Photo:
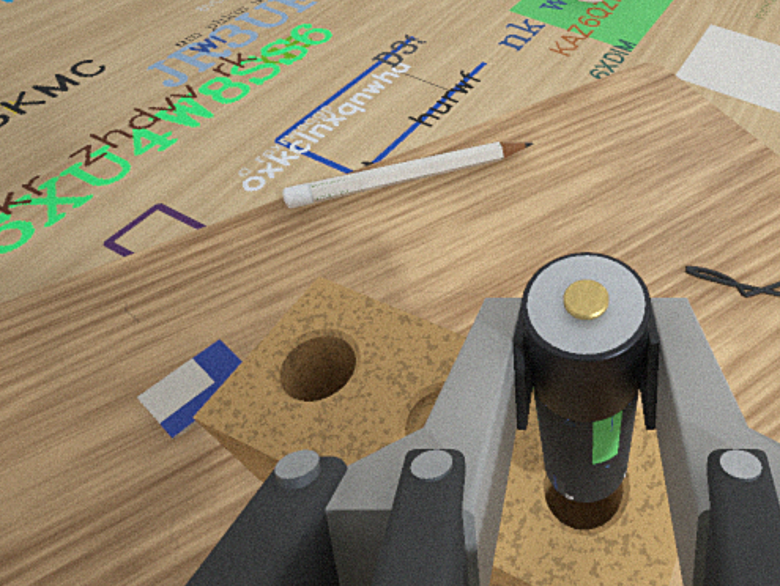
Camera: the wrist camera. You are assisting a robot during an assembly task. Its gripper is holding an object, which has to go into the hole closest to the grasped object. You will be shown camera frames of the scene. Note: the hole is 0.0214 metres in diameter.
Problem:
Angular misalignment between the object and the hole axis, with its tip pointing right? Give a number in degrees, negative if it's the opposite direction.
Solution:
4
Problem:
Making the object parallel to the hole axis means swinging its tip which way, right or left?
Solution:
Left
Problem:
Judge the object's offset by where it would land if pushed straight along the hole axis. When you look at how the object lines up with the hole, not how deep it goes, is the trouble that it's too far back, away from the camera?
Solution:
Yes
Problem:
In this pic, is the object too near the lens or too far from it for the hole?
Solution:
Too far
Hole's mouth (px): [584, 484]
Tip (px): [586, 458]
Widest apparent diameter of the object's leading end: 85 px
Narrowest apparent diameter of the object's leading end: 83 px
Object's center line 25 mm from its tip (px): [586, 417]
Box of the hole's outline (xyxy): [543, 444, 623, 528]
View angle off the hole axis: 18°
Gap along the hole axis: 15 mm
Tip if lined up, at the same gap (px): [587, 465]
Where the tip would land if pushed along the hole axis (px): [582, 477]
